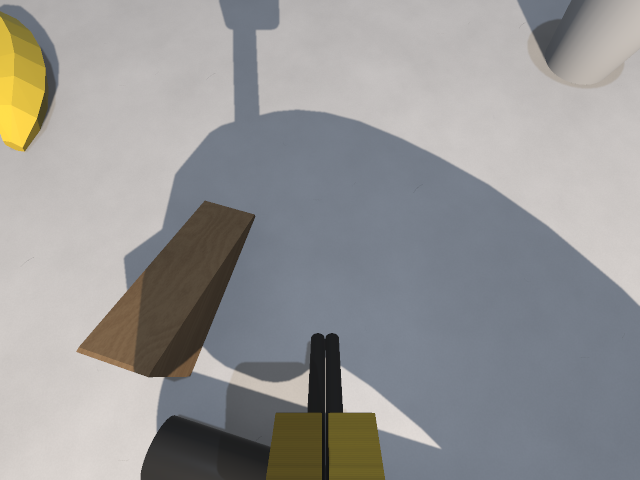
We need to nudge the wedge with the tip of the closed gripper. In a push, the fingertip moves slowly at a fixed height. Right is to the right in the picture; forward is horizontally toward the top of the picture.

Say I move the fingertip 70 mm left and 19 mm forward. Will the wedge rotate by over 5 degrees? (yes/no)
no

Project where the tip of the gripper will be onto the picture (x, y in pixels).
[187, 300]

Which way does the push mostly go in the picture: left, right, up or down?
left

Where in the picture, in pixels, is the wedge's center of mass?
[177, 299]

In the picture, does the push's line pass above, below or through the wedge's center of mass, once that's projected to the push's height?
Through it

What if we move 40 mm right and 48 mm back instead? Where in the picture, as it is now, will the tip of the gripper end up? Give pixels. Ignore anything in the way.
[416, 452]

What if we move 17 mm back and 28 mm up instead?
[325, 376]

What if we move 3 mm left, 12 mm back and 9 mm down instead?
[319, 366]
